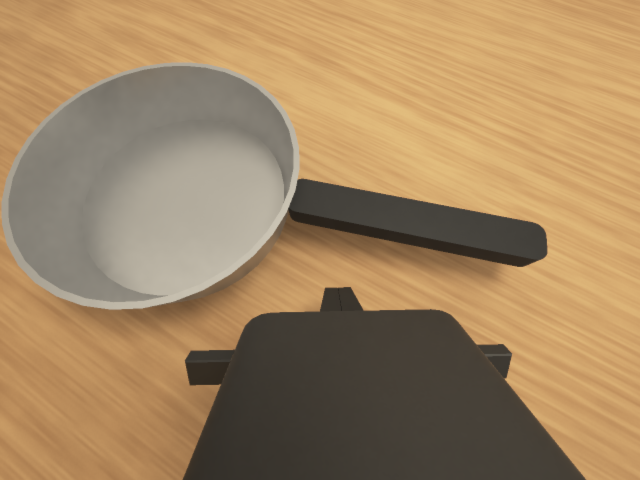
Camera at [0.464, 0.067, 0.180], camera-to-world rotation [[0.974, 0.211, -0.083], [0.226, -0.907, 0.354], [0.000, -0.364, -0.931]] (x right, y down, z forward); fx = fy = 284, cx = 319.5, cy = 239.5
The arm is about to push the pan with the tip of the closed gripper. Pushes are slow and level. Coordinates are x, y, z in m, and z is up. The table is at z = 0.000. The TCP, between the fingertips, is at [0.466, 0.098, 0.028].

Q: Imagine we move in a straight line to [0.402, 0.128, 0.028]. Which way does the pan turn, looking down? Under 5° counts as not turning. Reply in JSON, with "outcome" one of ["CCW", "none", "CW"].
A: {"outcome": "none"}

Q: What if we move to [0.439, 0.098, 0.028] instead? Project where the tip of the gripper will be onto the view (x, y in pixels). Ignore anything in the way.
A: [288, 281]

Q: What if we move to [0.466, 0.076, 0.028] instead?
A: [329, 334]

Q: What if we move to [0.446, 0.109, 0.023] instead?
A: [307, 266]

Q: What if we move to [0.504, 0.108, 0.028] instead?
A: [410, 291]
